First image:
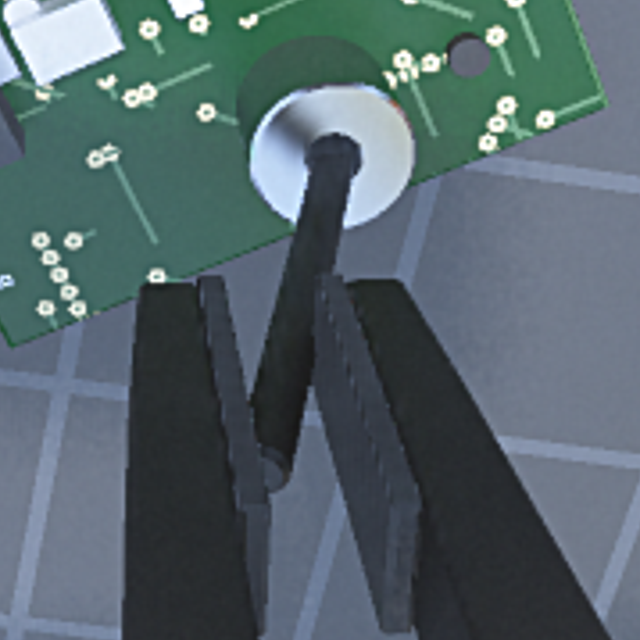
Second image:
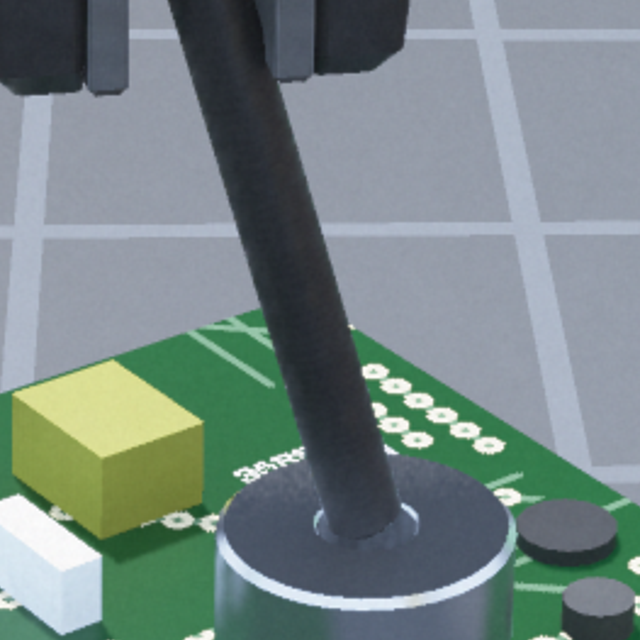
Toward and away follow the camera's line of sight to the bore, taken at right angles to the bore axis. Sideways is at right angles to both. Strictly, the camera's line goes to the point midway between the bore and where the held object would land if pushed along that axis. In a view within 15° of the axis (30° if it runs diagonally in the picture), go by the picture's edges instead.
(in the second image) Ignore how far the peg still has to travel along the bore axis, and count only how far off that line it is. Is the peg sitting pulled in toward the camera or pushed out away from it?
Pulled in toward the camera, 0.8 mm.
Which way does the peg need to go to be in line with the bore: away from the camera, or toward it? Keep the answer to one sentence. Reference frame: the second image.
It needs to go away from the camera.
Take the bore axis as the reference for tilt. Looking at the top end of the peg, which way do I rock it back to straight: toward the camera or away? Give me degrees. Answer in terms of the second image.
Away from the camera, 6°
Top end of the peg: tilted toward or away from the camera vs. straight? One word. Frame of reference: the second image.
toward
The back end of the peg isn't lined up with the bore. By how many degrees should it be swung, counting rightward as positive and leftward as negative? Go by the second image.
+15°
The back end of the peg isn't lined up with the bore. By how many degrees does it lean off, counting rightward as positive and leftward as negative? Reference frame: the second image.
-15°
